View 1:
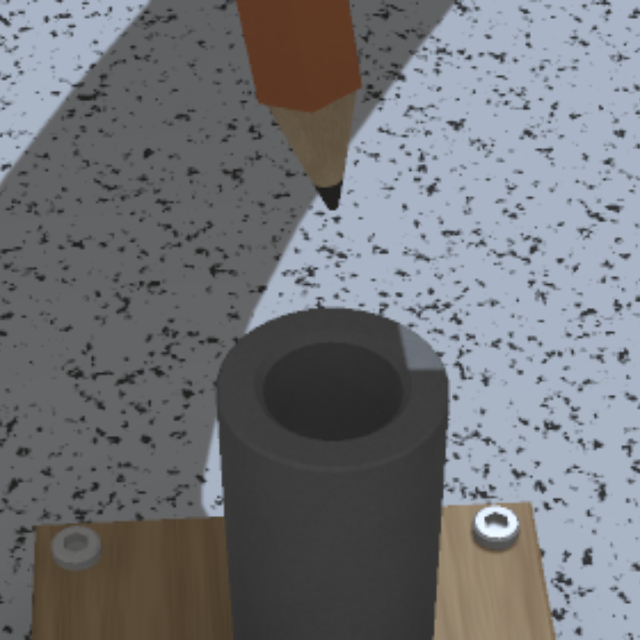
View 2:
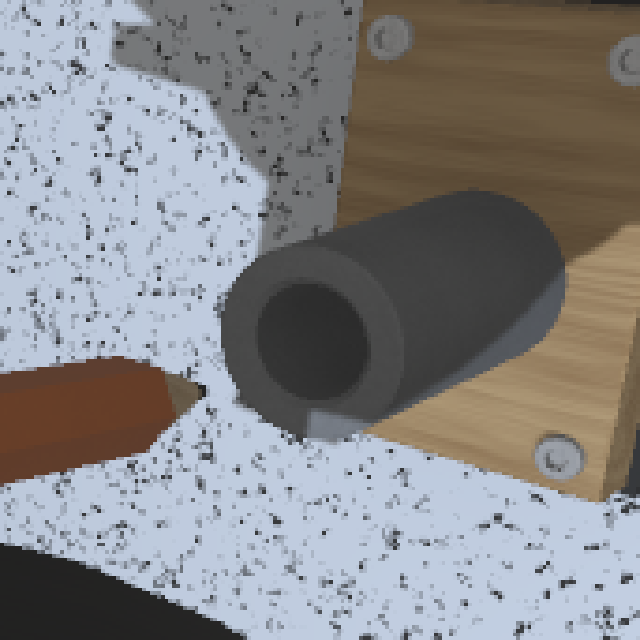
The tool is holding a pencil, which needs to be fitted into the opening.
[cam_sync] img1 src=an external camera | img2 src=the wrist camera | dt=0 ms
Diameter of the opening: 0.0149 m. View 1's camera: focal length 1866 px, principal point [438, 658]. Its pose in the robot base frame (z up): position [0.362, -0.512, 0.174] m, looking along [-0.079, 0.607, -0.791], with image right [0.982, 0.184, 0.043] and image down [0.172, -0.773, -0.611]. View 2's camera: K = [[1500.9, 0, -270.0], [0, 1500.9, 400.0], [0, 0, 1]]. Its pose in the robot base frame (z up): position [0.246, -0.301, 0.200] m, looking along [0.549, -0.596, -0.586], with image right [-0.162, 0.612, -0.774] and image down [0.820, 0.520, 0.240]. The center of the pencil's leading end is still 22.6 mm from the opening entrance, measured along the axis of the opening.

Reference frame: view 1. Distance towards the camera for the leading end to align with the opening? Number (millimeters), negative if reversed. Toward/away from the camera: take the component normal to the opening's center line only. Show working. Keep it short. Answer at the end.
View 1: leading end at [333, 207], opening at [333, 384]
View 2: leading end at [204, 390], opening at [305, 344]
Let g be the gap along the axis, d the offset away from view 1's camera, and s the offset to the right in view 1
s ≈ 0.0 mm
In view 1 it looks 16.9 mm out along the axis: 0.72 g + 0.69 d = 16.9
In view 2 it looks 12.0 mm out along the axis: 0.55 g - 0.66 d + 0.51 s = 12.0
Solving: g = 22.7 mm, d = 0.8 mm
Final answer: 0.8

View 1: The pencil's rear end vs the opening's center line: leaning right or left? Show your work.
Leading end at [333, 207]
10 mm back along its center line: [316, 119]
If it were straight, that would be at [332, 120]
The difference has a component of 16.6 px left
At about 10.84 px/mm, that's 16.6 / 10.84 = 1.5 mm
Its rear end leans asin(1.5 / 10) = 9° that way, so its leading end points right
Final answer: left
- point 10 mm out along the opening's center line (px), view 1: [332, 312]
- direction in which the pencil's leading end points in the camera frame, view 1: [0.11, 0.62, 0.77]
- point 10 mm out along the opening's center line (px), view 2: [259, 362]
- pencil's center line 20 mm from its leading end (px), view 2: [102, 409]
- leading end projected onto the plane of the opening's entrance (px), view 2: [312, 346]
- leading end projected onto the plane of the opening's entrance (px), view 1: [333, 378]
